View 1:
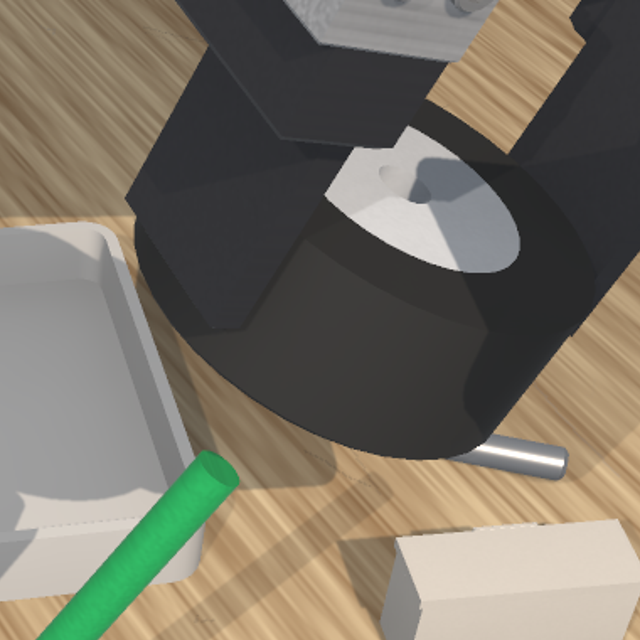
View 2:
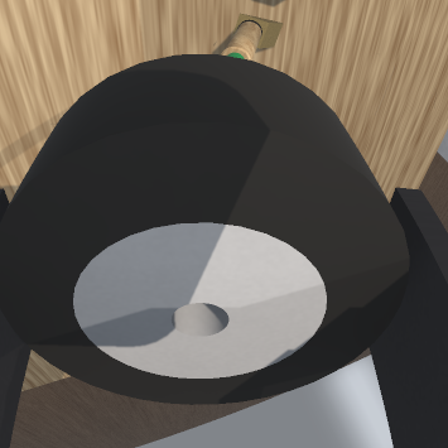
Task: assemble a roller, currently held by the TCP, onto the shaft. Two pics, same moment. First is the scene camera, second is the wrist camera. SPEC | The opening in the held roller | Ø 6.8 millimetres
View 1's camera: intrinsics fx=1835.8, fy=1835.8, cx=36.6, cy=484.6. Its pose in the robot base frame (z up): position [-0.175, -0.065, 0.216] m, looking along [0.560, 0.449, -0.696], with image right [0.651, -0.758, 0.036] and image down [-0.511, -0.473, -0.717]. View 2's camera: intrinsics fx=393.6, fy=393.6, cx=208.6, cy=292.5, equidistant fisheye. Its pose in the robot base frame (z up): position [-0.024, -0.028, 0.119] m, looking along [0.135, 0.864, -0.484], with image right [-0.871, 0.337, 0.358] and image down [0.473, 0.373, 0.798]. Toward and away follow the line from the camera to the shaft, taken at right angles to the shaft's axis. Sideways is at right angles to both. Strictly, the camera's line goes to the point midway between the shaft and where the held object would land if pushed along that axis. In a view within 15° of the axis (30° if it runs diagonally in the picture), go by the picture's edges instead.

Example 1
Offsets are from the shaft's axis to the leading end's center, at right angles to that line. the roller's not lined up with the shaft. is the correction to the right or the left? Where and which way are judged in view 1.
to the right
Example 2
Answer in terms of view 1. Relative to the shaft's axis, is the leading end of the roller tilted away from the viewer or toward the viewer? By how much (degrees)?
Away, 9 degrees
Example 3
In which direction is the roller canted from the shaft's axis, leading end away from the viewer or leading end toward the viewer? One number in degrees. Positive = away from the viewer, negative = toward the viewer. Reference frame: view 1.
9
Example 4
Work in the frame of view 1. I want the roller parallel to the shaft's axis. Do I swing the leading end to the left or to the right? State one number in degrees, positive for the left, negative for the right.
7
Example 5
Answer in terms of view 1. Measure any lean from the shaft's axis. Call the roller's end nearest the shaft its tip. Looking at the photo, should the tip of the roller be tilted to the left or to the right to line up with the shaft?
To the left.
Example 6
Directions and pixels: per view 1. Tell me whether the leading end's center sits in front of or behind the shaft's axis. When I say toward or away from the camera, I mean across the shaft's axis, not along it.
In front
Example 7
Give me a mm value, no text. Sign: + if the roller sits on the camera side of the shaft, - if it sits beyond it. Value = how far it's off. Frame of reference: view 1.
3
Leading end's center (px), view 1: [318, 314]
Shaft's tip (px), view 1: [219, 468]
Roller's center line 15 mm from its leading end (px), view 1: [383, 217]
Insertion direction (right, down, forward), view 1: [-0.55, 0.67, 0.49]
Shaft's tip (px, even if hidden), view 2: [203, 130]
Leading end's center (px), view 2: [199, 213]
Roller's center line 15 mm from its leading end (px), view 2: [199, 289]
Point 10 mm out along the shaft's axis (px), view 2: [193, 154]
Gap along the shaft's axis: 25 mm
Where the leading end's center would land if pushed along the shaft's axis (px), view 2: [224, 137]
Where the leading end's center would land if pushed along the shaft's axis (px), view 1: [192, 457]
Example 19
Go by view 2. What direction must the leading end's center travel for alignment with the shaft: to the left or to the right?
Left
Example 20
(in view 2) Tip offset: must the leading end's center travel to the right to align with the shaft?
No
